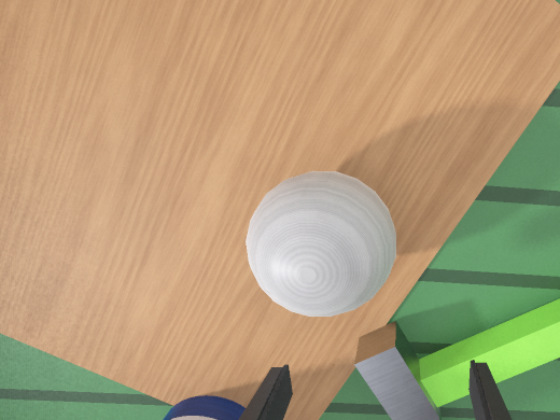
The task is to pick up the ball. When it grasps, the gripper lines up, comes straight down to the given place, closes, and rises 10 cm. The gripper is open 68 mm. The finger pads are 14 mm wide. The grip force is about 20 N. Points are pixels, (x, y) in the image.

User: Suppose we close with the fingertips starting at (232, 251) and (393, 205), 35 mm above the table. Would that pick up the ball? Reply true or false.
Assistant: true
